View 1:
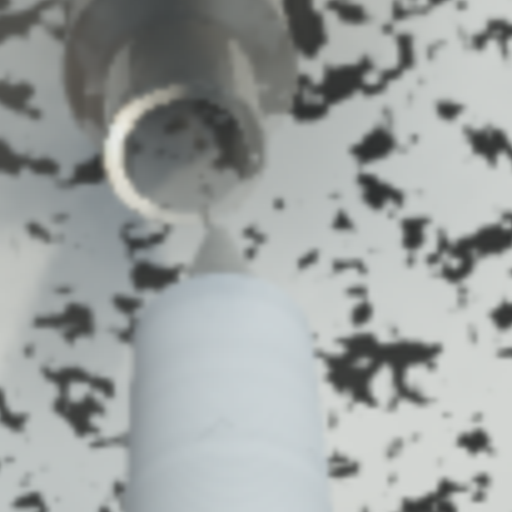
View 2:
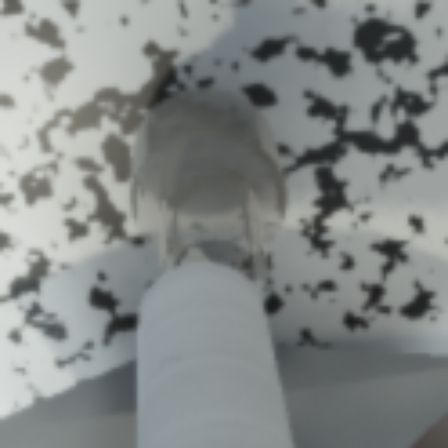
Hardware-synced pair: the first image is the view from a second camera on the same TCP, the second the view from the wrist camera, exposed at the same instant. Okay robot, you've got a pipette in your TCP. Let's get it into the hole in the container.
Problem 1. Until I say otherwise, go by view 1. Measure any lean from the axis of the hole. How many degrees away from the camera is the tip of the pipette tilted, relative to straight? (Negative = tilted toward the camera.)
-5°
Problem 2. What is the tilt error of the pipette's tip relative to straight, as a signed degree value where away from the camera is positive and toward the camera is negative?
-5°
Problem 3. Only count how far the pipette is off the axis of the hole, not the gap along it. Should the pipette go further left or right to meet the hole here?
left
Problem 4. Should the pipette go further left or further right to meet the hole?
left
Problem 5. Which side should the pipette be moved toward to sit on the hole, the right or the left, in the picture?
left
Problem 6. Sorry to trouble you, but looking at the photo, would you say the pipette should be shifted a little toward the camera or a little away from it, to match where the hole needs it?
toward
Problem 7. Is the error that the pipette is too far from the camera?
Yes
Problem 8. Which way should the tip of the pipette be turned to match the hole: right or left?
Left
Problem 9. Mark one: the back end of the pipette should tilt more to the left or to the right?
right
